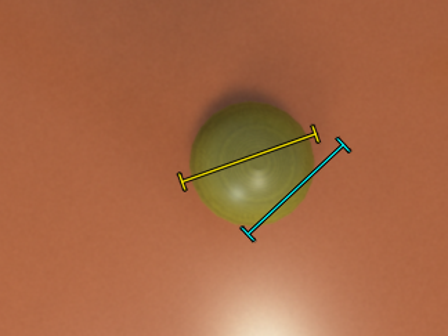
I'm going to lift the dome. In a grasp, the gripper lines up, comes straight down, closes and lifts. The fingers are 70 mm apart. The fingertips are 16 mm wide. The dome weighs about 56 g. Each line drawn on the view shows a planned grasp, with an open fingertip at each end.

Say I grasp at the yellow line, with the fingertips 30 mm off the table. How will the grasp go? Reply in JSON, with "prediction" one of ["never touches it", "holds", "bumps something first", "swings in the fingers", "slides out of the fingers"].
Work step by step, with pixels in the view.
Open fingertips: (182, 181) and (315, 134)
Way in: clear.
The fingers overlap it by 6 mm from their tips.
They meet a corner or a slope.
That's too steep for friction to hold.
Answer: {"prediction": "slides out of the fingers"}
